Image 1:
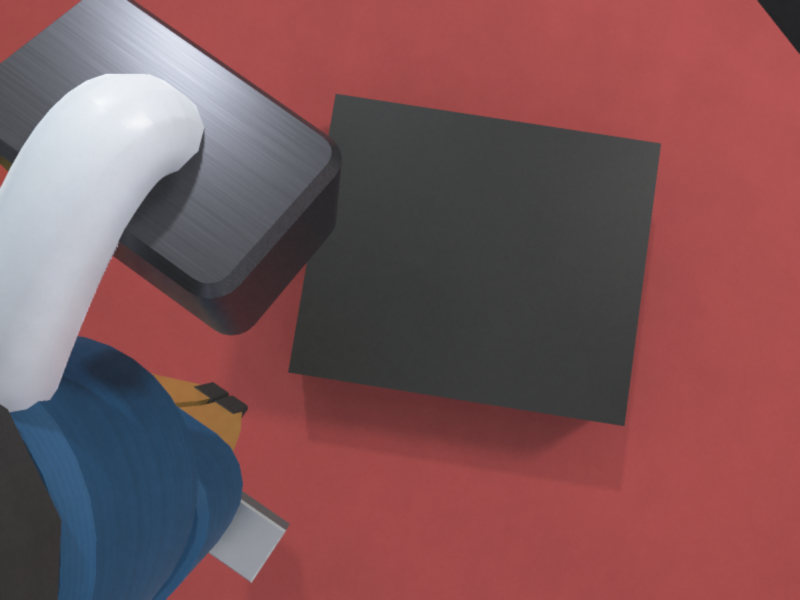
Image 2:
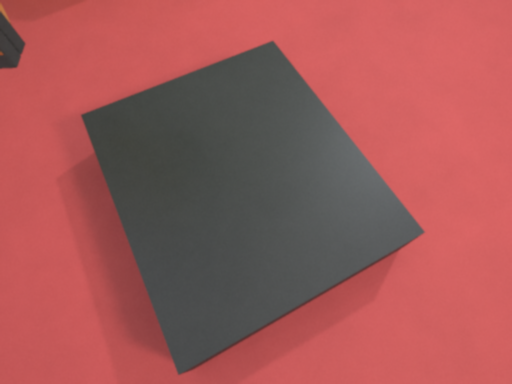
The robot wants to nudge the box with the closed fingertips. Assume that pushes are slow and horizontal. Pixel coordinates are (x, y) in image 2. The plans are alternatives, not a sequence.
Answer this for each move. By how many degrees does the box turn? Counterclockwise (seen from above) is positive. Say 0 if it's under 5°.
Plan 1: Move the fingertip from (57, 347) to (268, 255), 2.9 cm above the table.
28
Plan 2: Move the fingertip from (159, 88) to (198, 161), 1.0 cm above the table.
7
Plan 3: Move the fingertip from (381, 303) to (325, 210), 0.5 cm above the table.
17
